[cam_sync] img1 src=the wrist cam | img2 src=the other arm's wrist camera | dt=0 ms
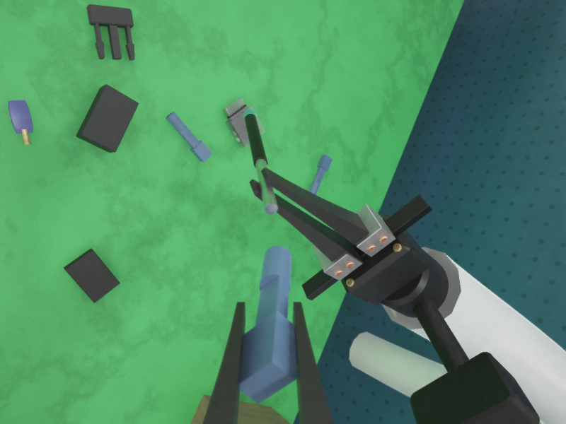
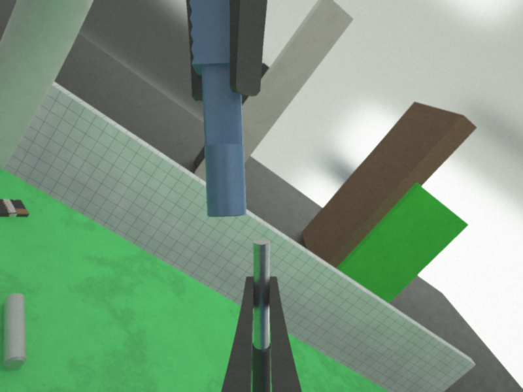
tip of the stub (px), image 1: (271, 208)
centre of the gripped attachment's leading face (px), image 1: (277, 257)
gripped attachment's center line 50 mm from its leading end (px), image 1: (267, 353)
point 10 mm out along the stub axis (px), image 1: (274, 223)
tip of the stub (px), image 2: (261, 241)
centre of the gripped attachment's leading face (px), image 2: (226, 215)
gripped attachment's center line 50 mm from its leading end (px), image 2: (220, 39)
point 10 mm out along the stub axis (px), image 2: (261, 211)
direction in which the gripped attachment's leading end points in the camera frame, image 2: [0.04, 1.00, 0.00]
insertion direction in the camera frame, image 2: [0.00, 0.97, 0.25]
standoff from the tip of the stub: 12 mm
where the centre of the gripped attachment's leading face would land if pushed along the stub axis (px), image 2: (227, 255)
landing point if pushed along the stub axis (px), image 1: (273, 237)

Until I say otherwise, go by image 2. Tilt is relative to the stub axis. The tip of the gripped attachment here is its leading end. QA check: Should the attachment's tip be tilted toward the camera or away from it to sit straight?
The tip should be tilted 14° away from the camera.

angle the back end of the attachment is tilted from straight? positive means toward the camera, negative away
-14°

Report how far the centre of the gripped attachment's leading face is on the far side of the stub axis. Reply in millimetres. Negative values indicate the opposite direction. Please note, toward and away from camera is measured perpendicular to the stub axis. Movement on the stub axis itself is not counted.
-11

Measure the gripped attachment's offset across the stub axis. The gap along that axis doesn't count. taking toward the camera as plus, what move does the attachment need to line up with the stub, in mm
-11 mm
